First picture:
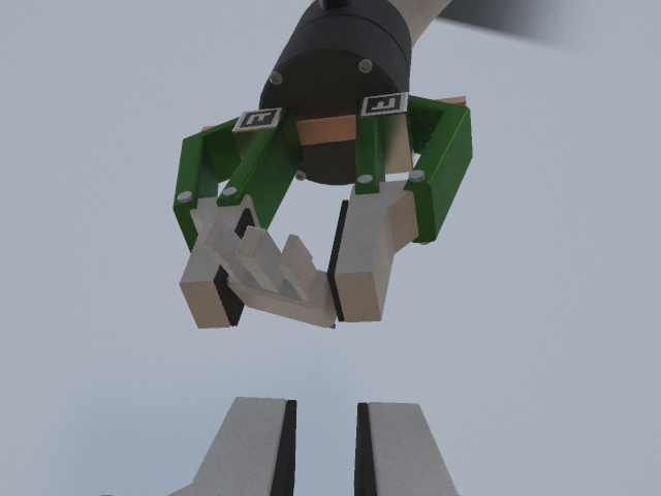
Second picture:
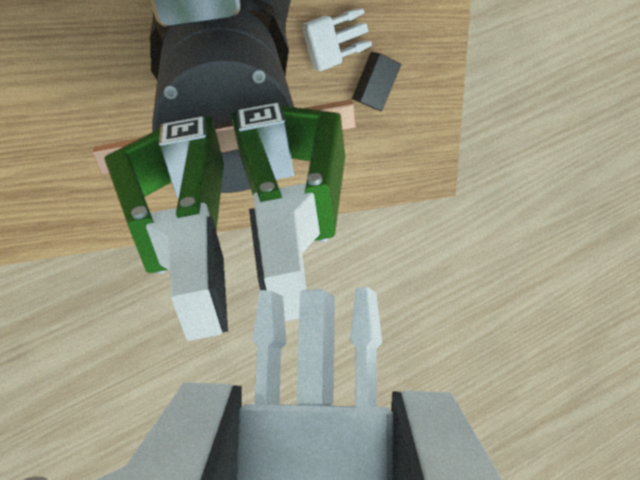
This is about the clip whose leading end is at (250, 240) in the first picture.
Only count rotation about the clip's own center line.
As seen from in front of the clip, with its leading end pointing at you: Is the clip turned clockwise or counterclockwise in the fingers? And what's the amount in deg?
clockwise, 17.2°

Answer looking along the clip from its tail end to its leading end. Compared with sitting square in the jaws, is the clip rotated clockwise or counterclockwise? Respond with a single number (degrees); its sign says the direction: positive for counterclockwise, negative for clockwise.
17.2

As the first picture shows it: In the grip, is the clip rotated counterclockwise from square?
no

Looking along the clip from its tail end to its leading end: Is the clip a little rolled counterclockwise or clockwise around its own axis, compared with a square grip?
counterclockwise
